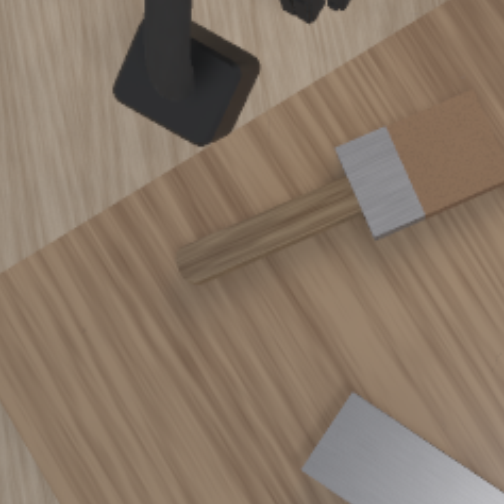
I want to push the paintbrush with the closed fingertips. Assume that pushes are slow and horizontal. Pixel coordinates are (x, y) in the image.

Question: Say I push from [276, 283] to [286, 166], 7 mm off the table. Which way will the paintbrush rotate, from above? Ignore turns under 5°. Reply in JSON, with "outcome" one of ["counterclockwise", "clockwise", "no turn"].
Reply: {"outcome": "clockwise"}
